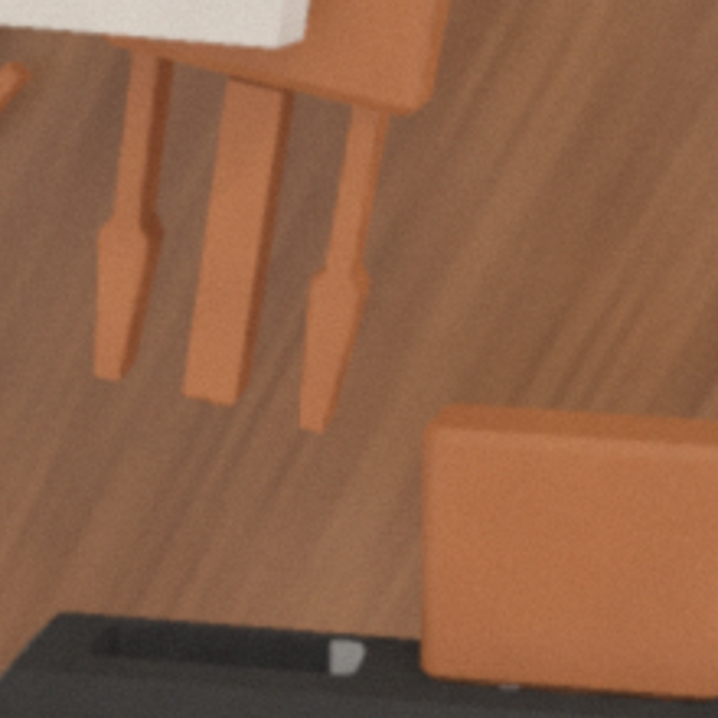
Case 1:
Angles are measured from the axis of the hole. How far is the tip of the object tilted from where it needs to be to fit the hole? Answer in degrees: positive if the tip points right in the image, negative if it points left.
-10.3°
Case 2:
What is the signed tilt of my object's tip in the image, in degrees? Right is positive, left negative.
-10.3°
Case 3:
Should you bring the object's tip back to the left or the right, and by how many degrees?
The right, 10.3°
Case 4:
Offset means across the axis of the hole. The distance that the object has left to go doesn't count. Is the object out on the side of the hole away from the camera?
Yes
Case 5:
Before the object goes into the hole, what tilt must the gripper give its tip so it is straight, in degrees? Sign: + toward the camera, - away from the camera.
+3.1°
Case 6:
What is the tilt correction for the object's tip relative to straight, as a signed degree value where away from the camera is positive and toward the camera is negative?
-3.1°
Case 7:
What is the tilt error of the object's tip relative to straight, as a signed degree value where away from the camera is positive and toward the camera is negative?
+3.1°
